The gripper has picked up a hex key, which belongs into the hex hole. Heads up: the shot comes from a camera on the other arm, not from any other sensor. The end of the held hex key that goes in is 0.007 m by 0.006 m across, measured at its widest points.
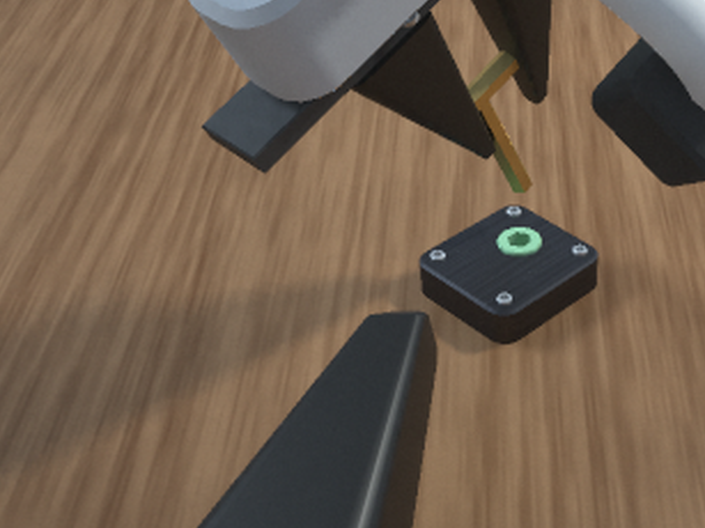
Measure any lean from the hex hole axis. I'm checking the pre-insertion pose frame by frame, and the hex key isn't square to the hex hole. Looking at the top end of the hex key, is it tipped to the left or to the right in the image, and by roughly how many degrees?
To the left, about 17°

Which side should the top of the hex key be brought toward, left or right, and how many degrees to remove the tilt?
Right, 17°

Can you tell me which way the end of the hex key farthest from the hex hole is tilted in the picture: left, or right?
Left

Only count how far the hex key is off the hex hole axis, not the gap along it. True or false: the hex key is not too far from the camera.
False

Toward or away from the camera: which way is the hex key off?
Away from the camera

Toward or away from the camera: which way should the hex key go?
Toward the camera

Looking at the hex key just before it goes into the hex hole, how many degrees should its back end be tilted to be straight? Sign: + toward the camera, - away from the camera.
-18°

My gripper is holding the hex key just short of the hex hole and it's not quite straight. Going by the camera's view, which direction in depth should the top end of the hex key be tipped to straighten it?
Away from the camera

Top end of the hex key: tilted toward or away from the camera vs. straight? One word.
toward

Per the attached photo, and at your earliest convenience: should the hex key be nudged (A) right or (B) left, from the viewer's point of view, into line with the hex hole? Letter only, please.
B

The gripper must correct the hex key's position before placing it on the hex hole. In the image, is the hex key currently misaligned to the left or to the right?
To the right
